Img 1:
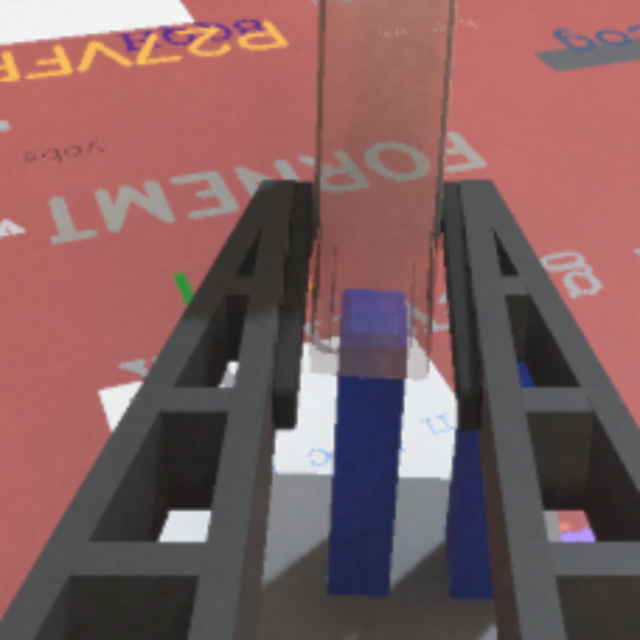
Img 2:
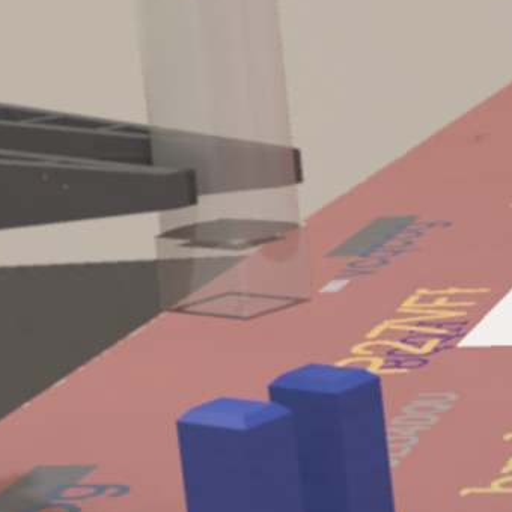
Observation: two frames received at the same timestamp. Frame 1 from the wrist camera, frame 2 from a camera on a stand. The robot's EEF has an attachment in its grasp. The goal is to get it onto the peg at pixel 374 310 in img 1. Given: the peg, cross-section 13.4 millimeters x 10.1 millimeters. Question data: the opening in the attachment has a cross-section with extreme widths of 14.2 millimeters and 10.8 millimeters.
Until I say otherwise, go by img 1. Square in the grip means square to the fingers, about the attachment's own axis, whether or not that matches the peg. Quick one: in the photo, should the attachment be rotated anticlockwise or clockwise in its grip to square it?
It should be rotated anticlockwise in its grip.
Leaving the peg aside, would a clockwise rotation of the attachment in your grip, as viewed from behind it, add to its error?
Yes
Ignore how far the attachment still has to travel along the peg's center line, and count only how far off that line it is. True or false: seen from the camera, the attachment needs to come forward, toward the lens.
False
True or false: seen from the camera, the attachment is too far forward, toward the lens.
True
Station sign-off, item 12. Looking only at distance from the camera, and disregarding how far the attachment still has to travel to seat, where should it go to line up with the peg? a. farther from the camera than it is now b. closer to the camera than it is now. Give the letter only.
a
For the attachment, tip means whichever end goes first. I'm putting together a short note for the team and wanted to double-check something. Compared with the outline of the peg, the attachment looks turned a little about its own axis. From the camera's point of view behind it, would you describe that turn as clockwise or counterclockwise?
Clockwise
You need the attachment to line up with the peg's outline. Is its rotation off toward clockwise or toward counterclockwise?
It's off toward clockwise.
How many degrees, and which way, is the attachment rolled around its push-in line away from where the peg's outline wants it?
2° clockwise.
